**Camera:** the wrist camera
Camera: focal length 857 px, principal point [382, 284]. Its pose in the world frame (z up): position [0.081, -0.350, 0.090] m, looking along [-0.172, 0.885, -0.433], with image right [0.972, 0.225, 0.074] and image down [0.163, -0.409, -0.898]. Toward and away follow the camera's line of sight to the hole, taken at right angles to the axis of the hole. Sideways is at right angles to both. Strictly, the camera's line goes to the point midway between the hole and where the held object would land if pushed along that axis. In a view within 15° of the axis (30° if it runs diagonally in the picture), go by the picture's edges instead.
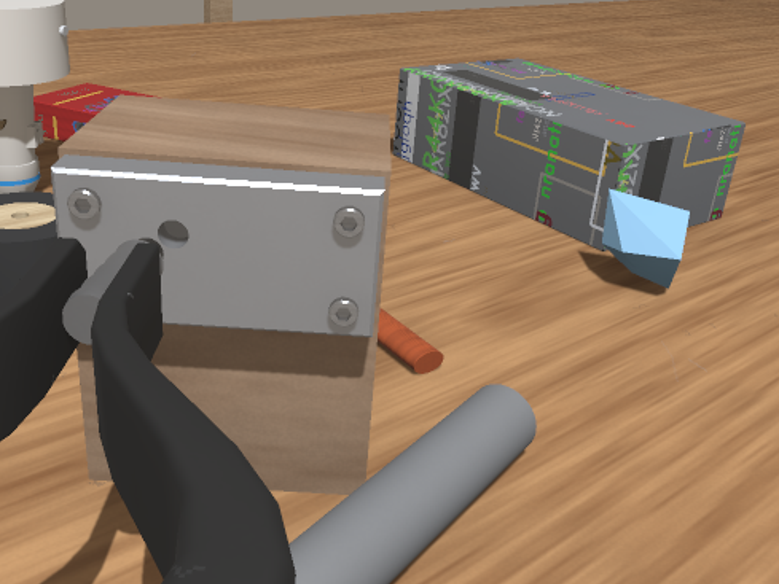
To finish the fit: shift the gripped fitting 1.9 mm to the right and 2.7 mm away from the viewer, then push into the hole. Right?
No. Swing the gripped fitting's rear end 4 degrees to the right and 2 degrees away from the viewer, pivoting on its tip. Then make that move, and guide it straight in.
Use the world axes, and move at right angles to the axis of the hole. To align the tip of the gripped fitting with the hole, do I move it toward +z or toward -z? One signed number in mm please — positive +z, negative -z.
-3.3
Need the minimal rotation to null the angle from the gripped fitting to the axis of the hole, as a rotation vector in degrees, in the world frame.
[4, 1, 2]
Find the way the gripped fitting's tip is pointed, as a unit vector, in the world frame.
[-0.18, 0.98, -0.07]
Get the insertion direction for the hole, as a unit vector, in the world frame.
[-0.23, 0.97, 0.00]
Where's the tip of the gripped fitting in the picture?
[147, 252]
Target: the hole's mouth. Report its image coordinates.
[173, 234]
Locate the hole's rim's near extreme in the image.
[180, 222]
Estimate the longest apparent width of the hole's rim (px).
32
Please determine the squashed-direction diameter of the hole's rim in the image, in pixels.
28
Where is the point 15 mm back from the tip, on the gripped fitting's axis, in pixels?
[115, 289]
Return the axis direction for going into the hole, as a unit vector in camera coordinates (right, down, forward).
[0.00, -0.43, 0.90]
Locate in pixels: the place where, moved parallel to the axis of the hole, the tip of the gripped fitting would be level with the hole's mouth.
[170, 216]
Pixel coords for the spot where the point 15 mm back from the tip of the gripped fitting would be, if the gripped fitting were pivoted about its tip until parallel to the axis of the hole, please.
[120, 296]
